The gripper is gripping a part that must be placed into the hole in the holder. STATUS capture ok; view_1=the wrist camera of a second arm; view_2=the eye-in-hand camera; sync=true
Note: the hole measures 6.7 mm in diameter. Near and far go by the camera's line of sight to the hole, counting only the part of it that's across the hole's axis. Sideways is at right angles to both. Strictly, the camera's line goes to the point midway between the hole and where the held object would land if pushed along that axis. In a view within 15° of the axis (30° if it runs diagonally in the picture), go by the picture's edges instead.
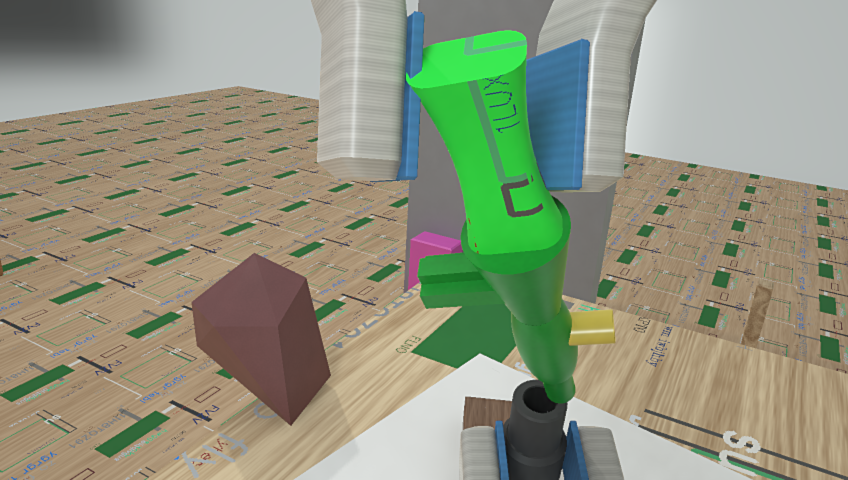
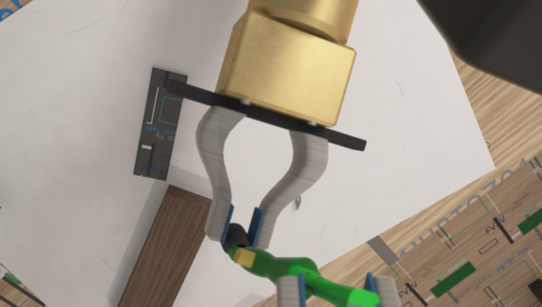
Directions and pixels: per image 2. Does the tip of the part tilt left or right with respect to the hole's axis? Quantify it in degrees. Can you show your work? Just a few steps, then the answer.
Tip at (233, 251)
50 mm back along its center line: (301, 279)
If it were straight, that would be at (257, 303)
The difference has a component of 50.4 px right
At about 2.87 px/mm, that's 50.4 / 2.87 = 17.6 mm
Its rear end leans asin(17.6 / 50) = 21° that way, so its tip points left
=> Left, 21°

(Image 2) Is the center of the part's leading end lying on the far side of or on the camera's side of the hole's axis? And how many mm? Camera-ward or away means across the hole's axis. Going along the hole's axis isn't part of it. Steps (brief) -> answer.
Image 2: tip at (233, 251), hole at (240, 251)
Image 1: tip at (560, 390), hole at (540, 399)
Let g be the gap along the axis, d the offset away from image 2's camera, and s the offset to the right in image 2
s ≈ -2.9 mm
In image 2 it looks -1.3 mm out along the axis: 0.39 g + 0.92 d + 0.02 s = -1.3
In image 1 it looks 2.5 mm out along the axis: 0.65 g + 0.42 d - 0.64 s = 2.5
Solving: g = 2.6 mm, d = -2.4 mm
=> Camera's side, 2.4 mm
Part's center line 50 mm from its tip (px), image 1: (514, 230)
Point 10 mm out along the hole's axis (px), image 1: (545, 365)
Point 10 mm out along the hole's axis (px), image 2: (244, 259)
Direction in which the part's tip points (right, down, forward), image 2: [-0.56, 0.00, 0.83]
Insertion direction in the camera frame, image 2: [-0.25, -0.13, 0.96]
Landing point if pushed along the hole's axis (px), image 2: (232, 249)
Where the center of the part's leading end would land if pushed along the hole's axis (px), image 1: (559, 399)
